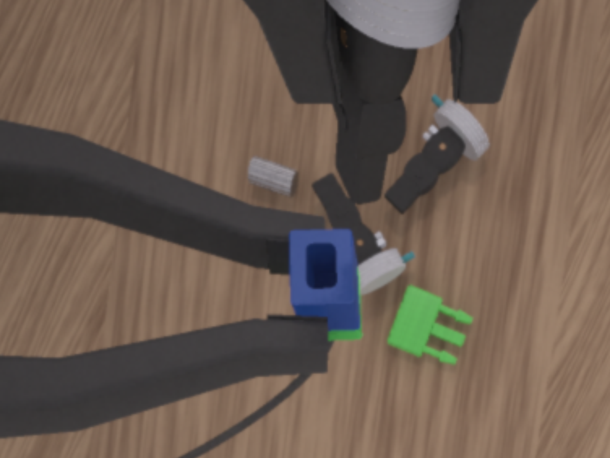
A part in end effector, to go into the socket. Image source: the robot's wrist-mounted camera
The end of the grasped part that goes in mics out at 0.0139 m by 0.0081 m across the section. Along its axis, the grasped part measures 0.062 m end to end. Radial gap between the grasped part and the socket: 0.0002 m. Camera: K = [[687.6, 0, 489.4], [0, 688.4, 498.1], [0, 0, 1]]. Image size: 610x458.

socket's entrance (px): (321, 265)
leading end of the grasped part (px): (357, 181)
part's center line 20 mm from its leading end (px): (365, 116)
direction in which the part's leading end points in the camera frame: [-0.27, 0.29, 0.92]
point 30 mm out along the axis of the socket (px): (301, 196)
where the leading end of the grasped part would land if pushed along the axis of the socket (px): (367, 242)
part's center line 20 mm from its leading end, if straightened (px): (348, 120)
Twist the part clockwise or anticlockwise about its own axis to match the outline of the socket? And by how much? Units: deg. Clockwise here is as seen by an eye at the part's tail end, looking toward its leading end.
19.9 deg clockwise
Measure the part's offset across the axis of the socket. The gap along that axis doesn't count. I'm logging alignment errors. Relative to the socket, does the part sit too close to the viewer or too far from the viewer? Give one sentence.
It sits too far from the viewer.
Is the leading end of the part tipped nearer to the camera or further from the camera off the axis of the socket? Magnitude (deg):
1.9 deg nearer
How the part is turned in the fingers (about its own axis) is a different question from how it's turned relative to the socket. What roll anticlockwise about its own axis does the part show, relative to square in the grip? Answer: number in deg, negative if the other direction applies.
+20.2
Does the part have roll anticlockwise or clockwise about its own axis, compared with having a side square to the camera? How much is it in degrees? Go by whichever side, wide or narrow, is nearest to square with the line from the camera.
27.6 deg anticlockwise
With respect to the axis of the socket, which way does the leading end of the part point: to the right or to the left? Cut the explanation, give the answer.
left
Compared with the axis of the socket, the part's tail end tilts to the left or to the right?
right
